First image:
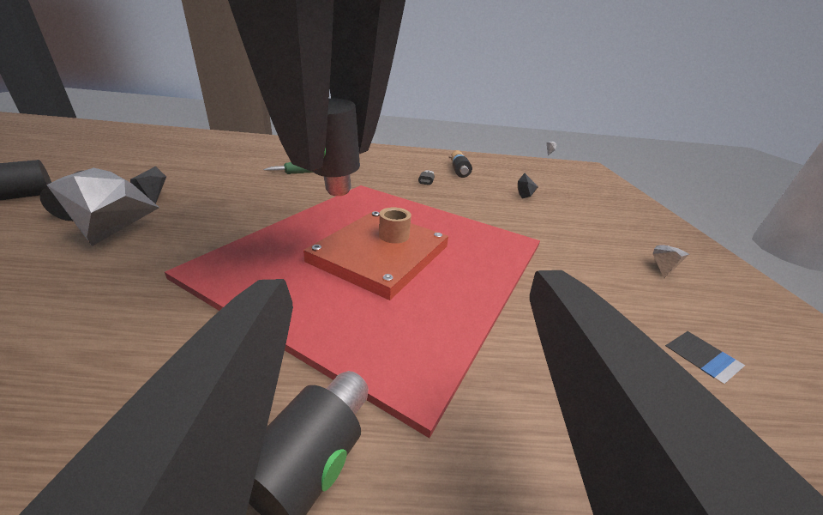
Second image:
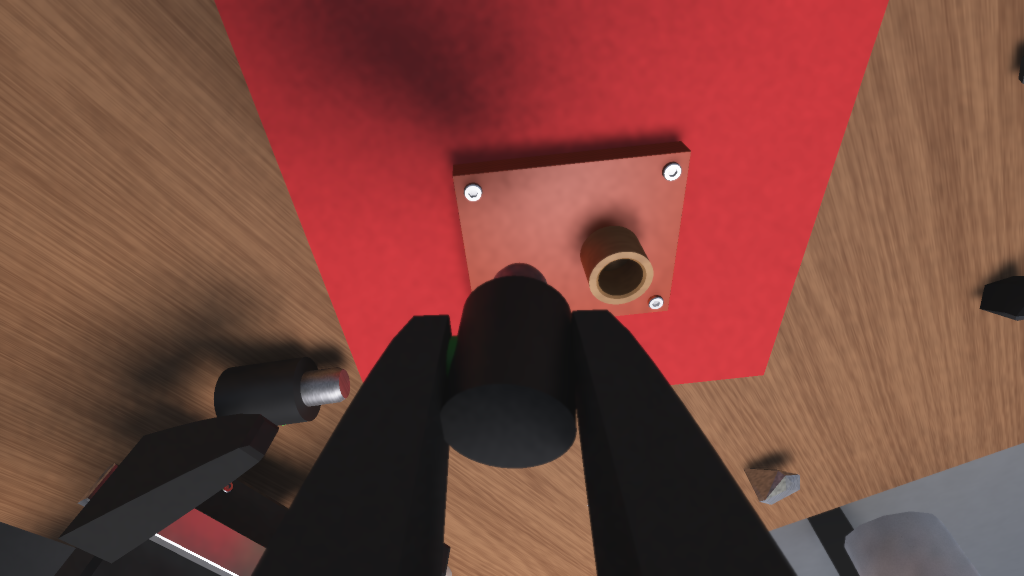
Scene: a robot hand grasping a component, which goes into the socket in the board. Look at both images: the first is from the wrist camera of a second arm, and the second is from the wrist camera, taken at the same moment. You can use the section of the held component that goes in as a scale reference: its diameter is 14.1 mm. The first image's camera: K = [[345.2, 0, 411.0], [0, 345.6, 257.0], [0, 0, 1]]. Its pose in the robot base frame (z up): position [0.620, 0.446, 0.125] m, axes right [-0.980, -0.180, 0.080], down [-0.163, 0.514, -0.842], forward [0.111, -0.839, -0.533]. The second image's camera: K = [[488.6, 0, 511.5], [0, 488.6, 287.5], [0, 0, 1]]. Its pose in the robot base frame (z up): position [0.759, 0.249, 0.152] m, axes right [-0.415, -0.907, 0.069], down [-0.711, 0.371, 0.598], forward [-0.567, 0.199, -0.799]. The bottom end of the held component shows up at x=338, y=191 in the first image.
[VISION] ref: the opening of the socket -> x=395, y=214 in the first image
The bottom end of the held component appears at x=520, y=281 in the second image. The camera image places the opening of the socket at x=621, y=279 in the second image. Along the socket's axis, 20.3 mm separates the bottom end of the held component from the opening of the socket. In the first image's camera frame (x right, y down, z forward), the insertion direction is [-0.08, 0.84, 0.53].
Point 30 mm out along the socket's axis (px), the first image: x=398, y=168
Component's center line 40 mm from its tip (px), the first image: x=329, y=117
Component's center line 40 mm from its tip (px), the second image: x=509, y=406
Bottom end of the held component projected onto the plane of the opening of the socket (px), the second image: x=514, y=240
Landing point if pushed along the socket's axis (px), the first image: x=339, y=223

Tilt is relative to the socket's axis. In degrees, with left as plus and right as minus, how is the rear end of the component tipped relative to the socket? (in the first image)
+4°

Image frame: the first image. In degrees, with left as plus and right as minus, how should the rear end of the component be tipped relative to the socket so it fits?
-4°

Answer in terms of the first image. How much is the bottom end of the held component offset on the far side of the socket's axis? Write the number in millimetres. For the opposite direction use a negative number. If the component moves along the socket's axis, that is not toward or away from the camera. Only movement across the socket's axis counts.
-15.4

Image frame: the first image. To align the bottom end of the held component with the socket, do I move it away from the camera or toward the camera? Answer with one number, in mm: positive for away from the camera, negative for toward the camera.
15.4

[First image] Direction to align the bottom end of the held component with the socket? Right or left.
Right

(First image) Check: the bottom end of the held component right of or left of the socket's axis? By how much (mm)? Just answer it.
Left, 33.8 mm

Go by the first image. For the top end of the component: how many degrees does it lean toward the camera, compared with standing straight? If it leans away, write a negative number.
+7°

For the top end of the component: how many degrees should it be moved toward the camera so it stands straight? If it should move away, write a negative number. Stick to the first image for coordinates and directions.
-7°

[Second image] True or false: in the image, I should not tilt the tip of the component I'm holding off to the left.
False

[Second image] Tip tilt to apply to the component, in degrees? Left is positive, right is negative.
+8°
